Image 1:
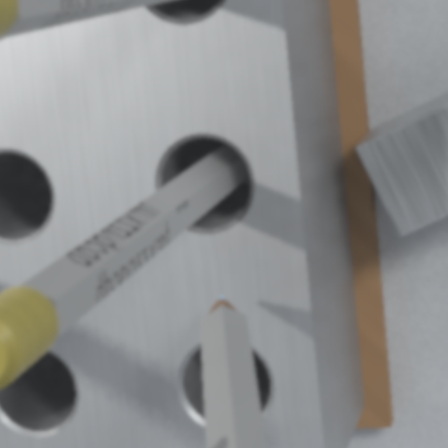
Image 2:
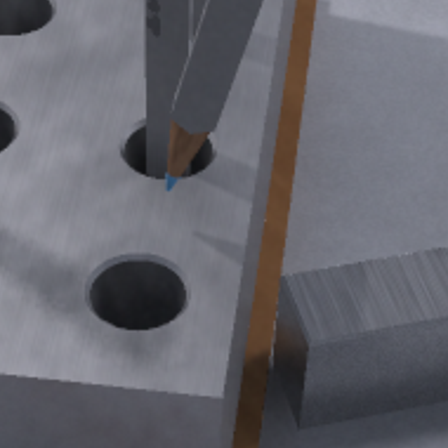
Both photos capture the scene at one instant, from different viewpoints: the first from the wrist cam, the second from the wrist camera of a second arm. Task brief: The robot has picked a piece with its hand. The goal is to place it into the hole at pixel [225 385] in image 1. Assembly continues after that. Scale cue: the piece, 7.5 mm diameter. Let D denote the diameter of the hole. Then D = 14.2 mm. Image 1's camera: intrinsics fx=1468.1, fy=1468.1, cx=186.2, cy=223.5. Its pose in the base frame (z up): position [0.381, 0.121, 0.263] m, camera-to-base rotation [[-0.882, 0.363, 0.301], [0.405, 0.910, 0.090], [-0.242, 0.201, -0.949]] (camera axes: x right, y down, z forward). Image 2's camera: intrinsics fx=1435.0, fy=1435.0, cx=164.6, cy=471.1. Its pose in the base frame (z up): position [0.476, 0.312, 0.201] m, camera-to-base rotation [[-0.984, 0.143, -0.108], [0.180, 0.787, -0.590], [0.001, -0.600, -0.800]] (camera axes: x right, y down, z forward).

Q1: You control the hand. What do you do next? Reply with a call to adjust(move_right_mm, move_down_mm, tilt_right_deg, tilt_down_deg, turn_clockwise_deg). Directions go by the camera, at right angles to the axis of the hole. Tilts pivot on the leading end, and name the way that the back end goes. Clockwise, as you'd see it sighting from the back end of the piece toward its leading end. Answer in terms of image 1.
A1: adjust(-0.6, 15.7, -14, -2, 0)
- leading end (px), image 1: (221, 298)
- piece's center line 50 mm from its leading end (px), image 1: (233, 421)
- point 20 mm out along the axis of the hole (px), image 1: (195, 428)
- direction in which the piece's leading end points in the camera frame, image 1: [-0.01, -0.24, 0.97]
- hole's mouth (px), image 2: (137, 290)
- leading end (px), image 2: (168, 189)
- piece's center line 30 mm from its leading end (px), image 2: (221, 37)
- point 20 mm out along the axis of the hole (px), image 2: (135, 186)
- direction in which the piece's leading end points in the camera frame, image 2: [-0.23, 0.51, 0.83]
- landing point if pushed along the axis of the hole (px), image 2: (168, 219)
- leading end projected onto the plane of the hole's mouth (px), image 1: (229, 288)
